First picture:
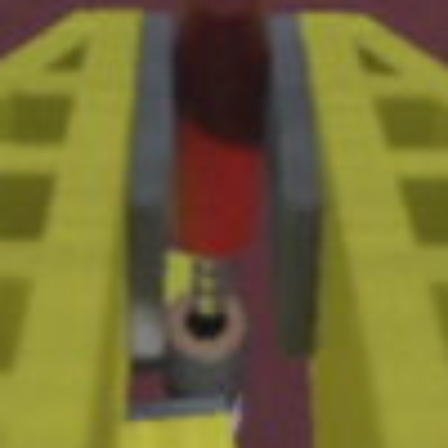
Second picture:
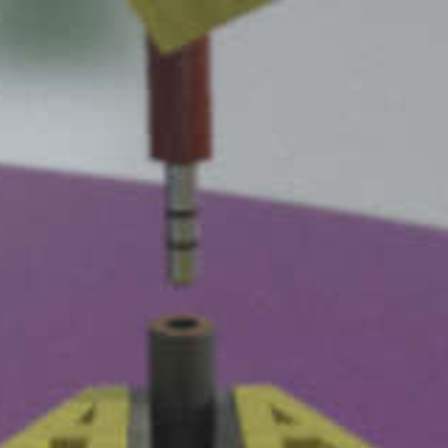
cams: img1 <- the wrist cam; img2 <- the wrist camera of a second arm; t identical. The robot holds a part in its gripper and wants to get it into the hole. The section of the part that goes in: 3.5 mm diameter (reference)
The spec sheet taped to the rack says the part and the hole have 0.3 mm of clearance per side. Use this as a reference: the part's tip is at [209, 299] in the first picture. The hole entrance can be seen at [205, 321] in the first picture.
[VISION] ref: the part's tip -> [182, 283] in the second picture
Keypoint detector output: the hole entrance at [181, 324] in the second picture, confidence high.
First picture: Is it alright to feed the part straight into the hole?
Yes. It's lined up and straight, so push it straight in.
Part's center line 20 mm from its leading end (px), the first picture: [215, 184]
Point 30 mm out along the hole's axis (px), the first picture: [212, 148]
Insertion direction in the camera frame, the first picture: [0.09, 0.55, 0.83]
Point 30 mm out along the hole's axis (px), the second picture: [177, 52]
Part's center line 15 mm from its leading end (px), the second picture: [180, 148]
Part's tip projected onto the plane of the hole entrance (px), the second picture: [182, 323]
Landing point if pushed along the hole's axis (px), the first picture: [208, 322]

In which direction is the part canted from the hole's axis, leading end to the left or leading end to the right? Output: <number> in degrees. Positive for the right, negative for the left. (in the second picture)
0
